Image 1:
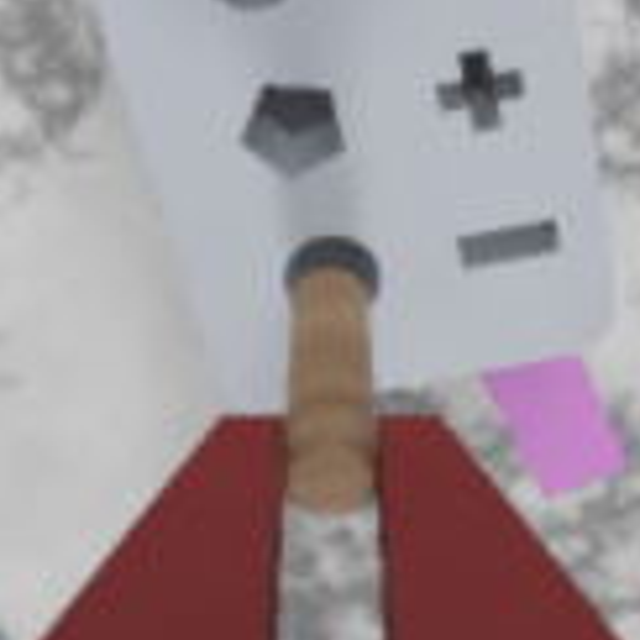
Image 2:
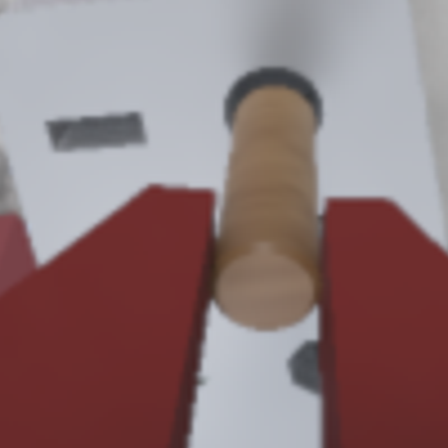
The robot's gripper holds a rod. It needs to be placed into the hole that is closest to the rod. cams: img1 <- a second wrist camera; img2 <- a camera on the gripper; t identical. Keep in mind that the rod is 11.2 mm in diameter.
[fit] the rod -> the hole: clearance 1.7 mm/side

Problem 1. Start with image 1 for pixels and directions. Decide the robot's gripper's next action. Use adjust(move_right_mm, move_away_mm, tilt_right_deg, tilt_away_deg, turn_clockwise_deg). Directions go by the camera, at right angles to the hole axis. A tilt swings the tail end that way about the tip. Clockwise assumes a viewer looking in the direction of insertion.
adjust(0.3, -0.9, 0, 0, 0)
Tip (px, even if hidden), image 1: (330, 301)
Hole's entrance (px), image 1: (332, 280)
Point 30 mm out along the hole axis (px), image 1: (333, 380)
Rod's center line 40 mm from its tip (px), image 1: (330, 454)
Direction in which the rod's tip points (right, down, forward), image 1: [0.00, -0.58, 0.82]
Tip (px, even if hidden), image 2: (275, 120)
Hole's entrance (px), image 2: (273, 112)
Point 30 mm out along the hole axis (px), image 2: (267, 205)
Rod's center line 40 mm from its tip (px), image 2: (266, 264)
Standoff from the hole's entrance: 5.4 mm
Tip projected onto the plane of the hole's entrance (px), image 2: (276, 106)
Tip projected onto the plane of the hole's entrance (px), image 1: (330, 285)
